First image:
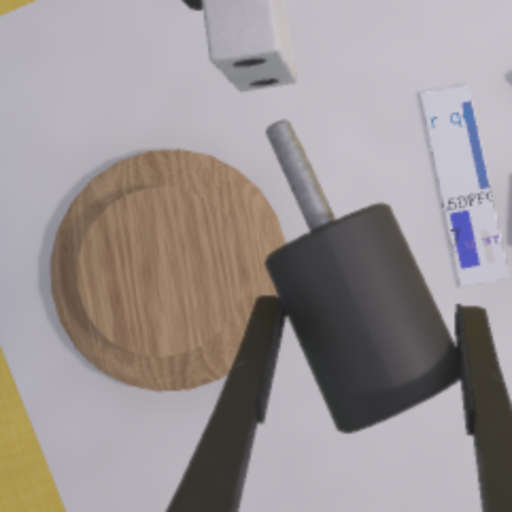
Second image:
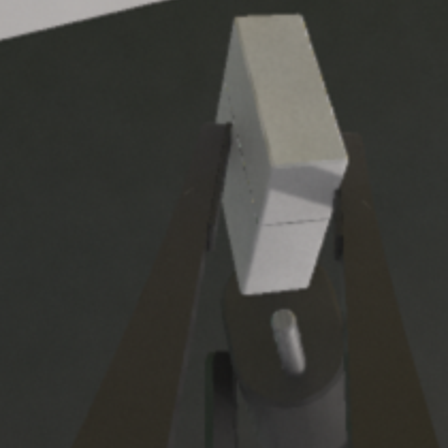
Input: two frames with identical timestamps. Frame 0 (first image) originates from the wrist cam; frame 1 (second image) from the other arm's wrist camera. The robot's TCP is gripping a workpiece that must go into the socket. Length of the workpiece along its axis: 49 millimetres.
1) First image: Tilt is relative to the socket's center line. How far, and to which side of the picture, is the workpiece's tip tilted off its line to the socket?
16° to the left
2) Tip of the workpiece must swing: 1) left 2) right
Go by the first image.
2
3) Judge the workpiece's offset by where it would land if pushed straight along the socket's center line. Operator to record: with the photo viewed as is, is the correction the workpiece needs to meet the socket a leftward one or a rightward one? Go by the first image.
Leftward
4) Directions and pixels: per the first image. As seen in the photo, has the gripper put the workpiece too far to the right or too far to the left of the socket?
It has put it too far to the right.
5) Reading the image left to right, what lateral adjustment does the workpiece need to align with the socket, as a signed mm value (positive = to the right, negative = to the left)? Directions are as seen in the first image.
-2.8 mm
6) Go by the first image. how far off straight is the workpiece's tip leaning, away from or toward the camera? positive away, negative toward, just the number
+3°
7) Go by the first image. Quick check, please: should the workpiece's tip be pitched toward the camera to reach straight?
Yes
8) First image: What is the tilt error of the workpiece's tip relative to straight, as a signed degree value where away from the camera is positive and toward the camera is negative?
+3°
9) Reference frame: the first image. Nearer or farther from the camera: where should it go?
farther
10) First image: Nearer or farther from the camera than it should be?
nearer
